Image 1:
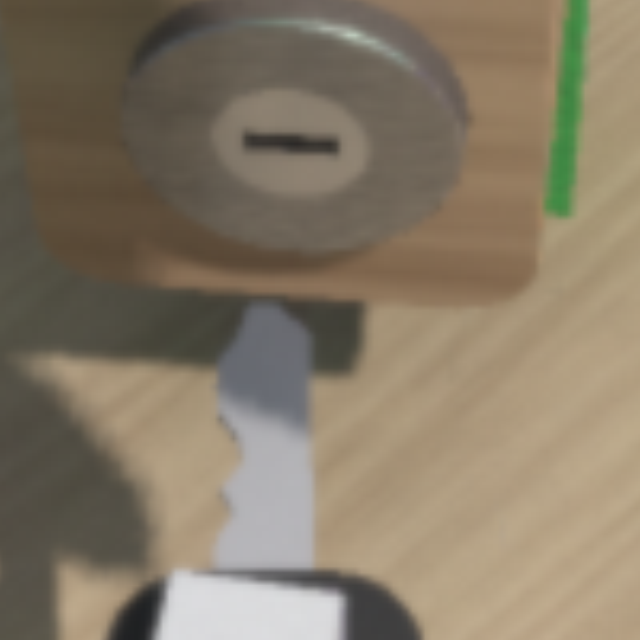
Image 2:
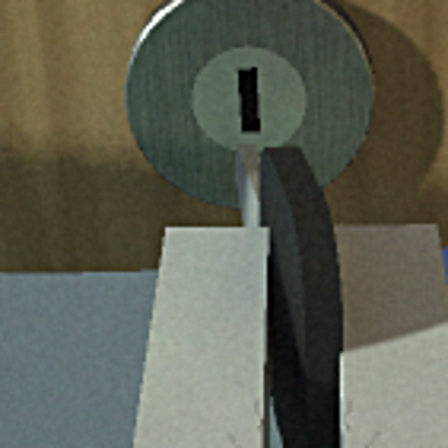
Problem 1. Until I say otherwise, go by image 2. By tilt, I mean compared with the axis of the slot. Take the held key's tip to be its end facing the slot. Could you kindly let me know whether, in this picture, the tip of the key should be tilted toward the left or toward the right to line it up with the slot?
The tip should be tilted toward the right.

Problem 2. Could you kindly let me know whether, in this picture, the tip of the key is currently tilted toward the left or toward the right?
The tip is tilted toward the left.

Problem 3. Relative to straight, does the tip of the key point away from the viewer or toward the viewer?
away

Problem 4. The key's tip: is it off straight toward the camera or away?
Away, by 9°.
